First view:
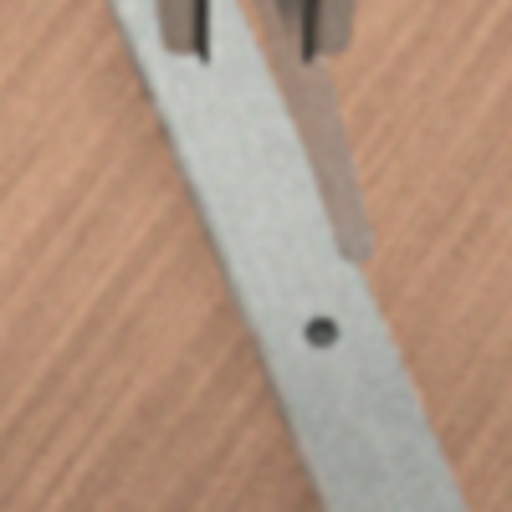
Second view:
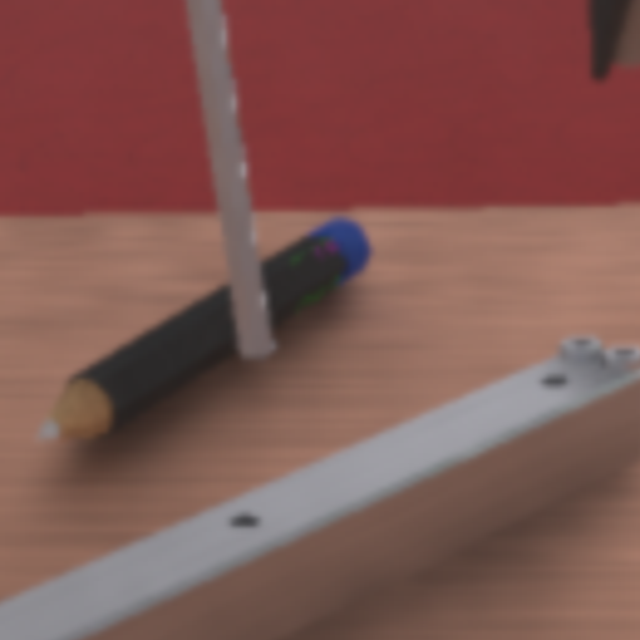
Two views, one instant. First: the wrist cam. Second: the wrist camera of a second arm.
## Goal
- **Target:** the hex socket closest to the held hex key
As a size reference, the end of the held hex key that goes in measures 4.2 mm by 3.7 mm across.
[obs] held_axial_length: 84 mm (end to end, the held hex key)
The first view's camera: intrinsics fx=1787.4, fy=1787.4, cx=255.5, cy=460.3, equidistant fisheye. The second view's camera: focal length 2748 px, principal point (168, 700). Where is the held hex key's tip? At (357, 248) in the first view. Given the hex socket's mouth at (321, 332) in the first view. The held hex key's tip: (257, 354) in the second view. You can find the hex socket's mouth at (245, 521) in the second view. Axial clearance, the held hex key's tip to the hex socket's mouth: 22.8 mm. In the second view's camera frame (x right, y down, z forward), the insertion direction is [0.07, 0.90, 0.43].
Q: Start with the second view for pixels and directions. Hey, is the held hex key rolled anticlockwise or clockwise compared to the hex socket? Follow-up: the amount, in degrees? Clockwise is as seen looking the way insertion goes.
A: Unclear from this view: probably between 35° clockwise and 1° clockwise. I'd look again from closer, or from another side.
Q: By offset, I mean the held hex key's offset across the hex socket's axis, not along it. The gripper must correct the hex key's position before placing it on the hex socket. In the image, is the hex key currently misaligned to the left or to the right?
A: To the right
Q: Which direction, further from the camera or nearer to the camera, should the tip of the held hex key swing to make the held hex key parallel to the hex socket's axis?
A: Further
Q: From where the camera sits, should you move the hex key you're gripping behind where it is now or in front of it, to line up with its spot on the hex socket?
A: Behind
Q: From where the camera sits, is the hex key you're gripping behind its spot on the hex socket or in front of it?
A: In front
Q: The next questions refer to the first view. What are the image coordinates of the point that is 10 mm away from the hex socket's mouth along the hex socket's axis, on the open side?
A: (321, 302)
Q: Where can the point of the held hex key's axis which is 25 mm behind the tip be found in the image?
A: (330, 159)
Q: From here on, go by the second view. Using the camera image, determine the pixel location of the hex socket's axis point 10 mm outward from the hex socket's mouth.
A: (240, 446)
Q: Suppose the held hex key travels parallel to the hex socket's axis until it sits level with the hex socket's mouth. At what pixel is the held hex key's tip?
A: (267, 529)
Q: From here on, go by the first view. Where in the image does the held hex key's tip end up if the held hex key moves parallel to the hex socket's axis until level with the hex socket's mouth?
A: (354, 321)
